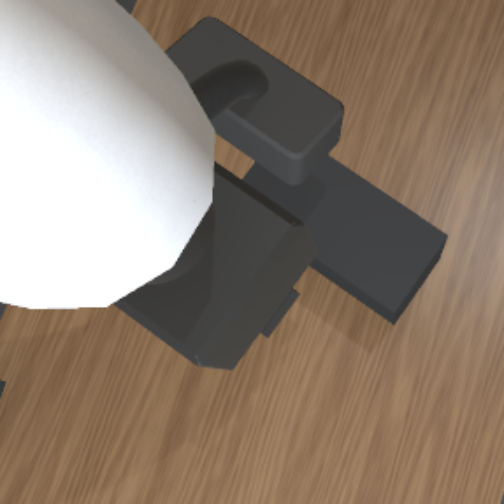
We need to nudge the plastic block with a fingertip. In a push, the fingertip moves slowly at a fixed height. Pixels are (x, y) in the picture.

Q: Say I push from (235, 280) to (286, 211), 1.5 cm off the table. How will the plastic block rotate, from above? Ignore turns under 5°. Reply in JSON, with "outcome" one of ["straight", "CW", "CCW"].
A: {"outcome": "CW"}
